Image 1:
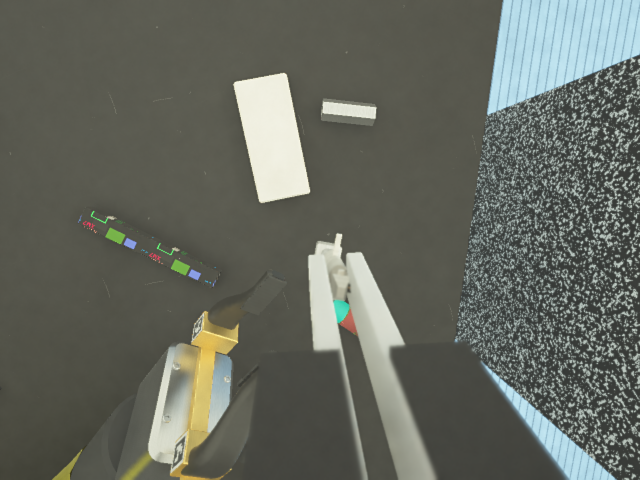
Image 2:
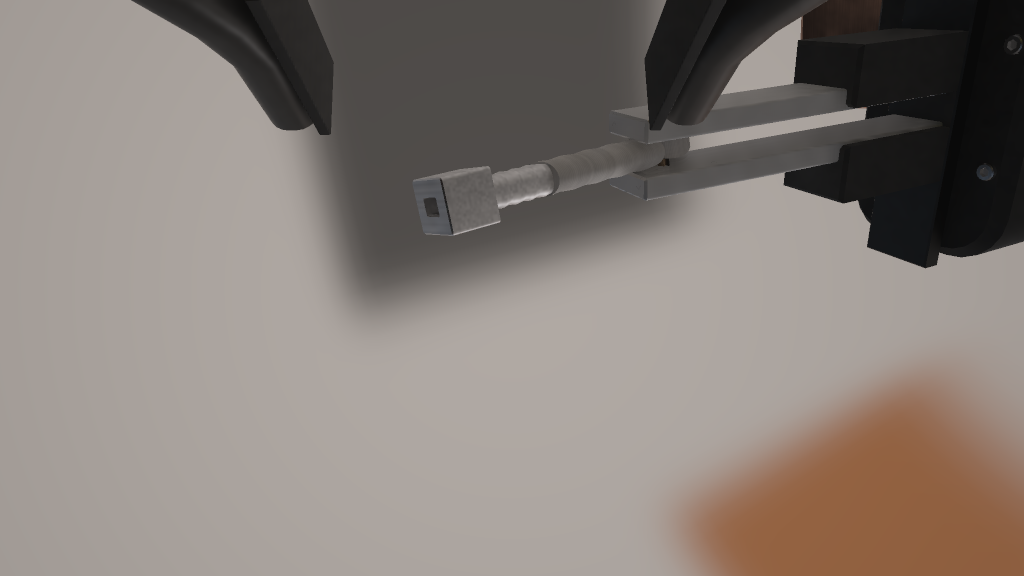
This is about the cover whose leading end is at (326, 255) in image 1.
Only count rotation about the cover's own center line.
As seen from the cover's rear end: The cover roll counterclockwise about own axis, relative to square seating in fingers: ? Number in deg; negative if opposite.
-13
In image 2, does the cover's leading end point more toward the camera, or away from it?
Toward
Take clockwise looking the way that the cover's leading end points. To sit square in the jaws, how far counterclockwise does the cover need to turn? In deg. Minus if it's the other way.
13
